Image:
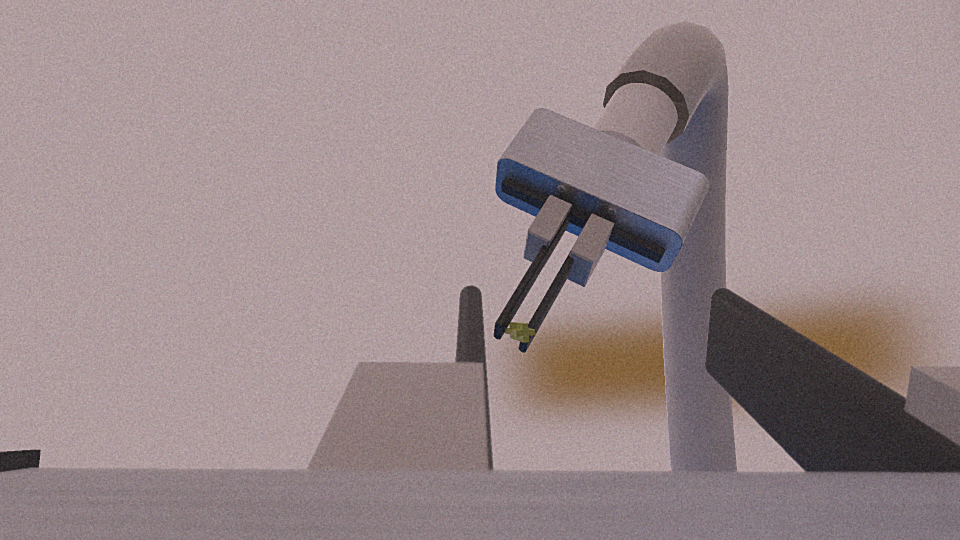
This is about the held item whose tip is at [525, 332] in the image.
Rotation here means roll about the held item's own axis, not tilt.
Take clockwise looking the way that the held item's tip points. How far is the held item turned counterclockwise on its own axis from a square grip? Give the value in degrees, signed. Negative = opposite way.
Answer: -31
